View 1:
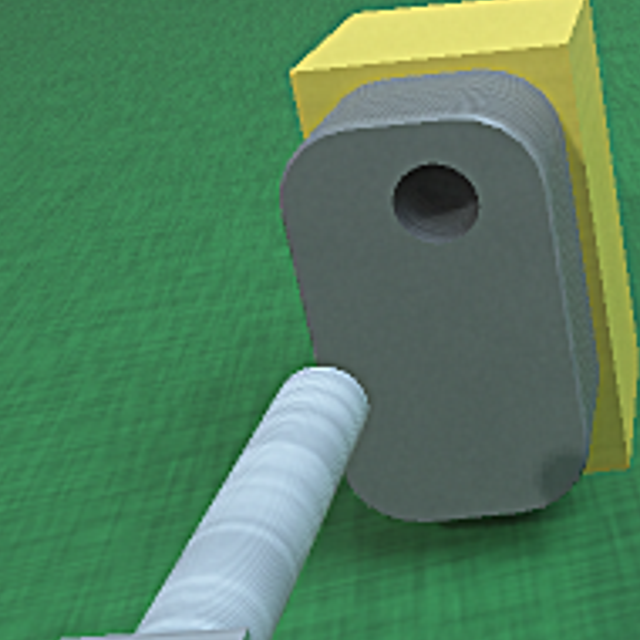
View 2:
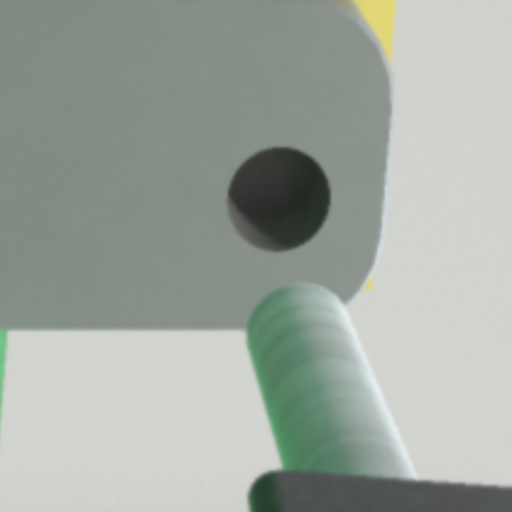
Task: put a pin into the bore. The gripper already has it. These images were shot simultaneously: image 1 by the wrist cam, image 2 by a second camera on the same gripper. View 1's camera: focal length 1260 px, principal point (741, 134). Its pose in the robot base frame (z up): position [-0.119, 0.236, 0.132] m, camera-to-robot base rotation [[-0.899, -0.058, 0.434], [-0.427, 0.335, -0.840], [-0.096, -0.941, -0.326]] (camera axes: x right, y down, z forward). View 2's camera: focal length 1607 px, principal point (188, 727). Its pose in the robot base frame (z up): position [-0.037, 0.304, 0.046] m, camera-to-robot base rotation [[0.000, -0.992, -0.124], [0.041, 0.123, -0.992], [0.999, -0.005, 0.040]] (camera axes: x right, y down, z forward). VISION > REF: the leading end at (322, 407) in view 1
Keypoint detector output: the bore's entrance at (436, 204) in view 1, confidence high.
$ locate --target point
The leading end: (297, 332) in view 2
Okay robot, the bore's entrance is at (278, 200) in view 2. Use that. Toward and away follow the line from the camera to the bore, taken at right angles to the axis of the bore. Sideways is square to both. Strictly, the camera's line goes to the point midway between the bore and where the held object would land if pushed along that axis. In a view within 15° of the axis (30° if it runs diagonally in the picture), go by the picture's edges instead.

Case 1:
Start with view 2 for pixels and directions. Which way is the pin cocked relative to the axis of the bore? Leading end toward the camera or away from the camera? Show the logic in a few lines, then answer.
If it were straight, the pin would be seen about 21° from end-on
It's seen about 25° from end-on
Its tail end leans 25 - 21 = 4° away from the camera, so its leading end points toward the camera
Final answer: Toward
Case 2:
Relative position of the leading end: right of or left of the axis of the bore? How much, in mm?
Left, 1.7 mm
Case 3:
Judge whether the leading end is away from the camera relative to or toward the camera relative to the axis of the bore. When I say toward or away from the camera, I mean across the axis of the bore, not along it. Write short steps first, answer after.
View 2: leading end at (297, 332), bore at (278, 200)
View 1: leading end at (322, 407), bore at (436, 204)
Let g be the gap along the axis, d the offset away from view 2's camera, and s the offset to the right in view 2
s ≈ -1.7 mm
In view 2 it looks 12.0 mm out along the axis: 0.29 g + 0.96 d + 0.01 s = 12.0
In view 1 it looks 25.5 mm out along the axis: 0.42 g - 0.72 d - 0.55 s = 25.5
Solving: g = 52.7 mm, d = -3.4 mm
Final answer: Toward
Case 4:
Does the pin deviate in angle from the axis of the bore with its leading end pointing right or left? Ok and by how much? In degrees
Left, 2 degrees
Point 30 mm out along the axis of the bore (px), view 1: (390, 292)
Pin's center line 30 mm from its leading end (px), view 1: (240, 568)
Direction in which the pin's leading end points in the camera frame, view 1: [-0.08, -0.26, 0.96]
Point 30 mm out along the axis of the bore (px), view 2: (301, 282)
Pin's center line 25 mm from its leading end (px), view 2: (341, 456)
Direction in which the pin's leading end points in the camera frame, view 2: [-0.09, -0.60, 0.79]
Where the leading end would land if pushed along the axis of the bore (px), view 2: (257, 176)
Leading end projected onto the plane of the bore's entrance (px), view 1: (420, 222)
